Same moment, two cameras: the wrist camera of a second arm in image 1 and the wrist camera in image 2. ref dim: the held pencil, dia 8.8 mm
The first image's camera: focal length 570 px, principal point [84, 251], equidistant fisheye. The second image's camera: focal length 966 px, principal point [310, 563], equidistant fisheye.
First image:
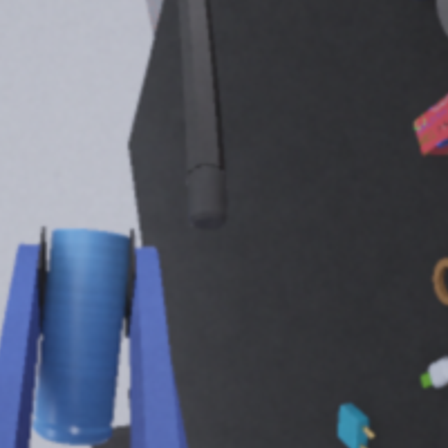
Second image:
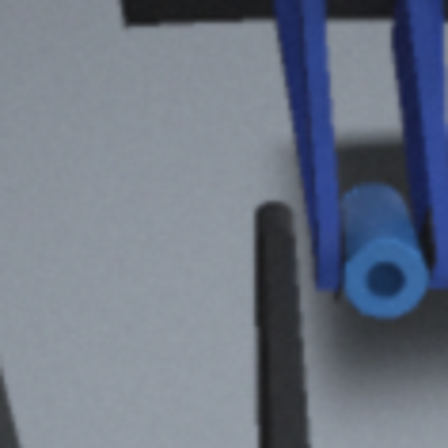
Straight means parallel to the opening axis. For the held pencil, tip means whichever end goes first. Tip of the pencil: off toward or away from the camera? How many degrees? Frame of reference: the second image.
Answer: Toward, 16°

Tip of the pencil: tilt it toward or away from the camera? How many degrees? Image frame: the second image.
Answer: Away, 16°

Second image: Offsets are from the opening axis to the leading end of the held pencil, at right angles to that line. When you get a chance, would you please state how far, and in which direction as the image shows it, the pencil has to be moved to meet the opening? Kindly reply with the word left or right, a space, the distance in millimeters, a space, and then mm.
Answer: right 23.6 mm

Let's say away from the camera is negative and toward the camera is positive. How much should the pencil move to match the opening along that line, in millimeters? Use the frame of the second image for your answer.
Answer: -18.7 mm

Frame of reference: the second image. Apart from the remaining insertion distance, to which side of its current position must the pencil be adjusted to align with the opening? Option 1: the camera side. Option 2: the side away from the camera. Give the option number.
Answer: 2

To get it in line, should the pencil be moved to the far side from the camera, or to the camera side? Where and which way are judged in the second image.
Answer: To the far side from the camera, 18.7 mm.
